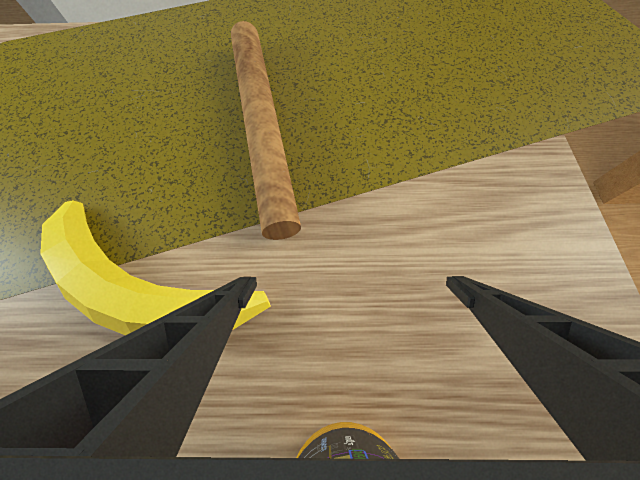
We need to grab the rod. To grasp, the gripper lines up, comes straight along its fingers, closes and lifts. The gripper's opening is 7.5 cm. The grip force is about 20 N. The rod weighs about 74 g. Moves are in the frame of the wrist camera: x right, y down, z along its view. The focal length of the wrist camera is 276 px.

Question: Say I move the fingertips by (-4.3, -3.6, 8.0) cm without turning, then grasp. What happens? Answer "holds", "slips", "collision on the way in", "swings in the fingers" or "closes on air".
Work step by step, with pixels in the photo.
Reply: Open fingertips: (221, 212) and (330, 211)
Their height above the table: 1.6 cm
Way in: clear.
The fingers overlap it by 1.5 cm from their tips.
Width at the pads: 2.6 cm
Once gripped, the pads press on it about 15° from head-on.
Weight: about 74 g
Center of mass: (259, 115)
The pads can hold that.
Answer: holds

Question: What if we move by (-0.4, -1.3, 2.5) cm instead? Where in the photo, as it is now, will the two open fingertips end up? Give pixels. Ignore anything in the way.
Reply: (259, 247) and (413, 246)

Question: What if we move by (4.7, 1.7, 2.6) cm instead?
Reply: (363, 308) and (517, 308)

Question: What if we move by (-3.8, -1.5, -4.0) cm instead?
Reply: (72, 245) and (367, 243)
